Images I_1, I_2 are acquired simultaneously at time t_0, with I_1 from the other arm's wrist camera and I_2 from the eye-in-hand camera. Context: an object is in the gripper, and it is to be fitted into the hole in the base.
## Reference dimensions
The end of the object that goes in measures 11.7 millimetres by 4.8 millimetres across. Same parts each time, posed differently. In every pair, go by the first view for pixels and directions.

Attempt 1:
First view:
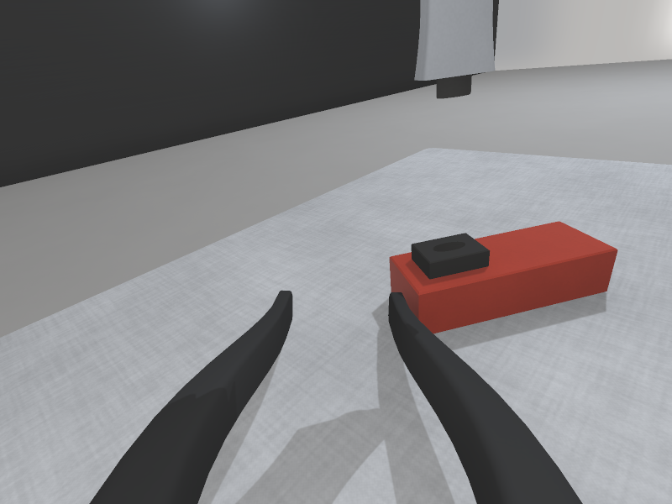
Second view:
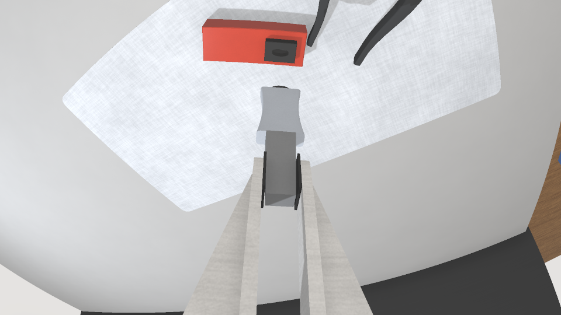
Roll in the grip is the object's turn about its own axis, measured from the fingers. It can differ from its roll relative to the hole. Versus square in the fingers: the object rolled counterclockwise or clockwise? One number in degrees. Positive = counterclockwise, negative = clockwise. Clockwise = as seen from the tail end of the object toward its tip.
0
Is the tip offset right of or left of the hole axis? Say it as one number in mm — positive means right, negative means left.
0
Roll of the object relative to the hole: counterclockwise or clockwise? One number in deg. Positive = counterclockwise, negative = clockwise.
0
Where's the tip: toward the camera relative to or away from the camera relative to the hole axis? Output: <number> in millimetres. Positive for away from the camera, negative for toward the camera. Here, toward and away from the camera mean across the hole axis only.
0
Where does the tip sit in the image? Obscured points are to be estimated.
x=453, y=96
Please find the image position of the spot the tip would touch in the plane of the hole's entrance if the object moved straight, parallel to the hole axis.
x=449, y=246

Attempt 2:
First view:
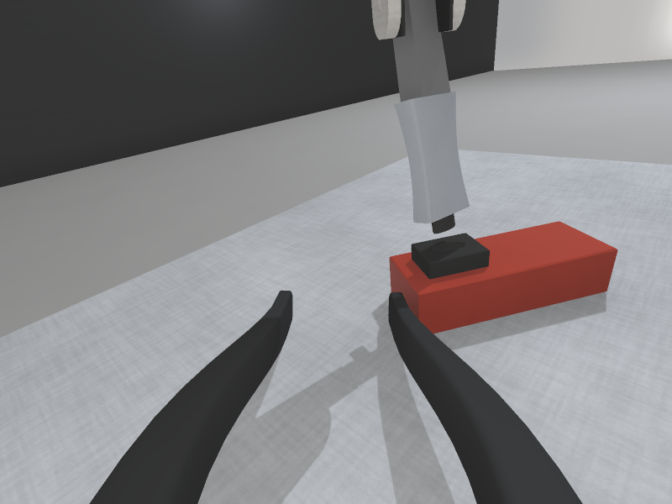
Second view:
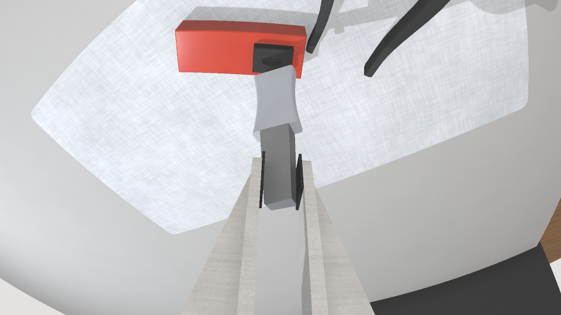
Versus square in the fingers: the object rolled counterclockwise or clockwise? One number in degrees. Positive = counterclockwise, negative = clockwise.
25
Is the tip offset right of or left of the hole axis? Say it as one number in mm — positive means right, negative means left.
-2
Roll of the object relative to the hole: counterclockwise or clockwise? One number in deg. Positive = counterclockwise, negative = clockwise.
25
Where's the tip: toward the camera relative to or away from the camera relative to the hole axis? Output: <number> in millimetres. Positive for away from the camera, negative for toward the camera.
0
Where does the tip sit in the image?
x=444, y=229
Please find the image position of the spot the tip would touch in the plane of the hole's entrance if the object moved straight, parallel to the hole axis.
x=444, y=246
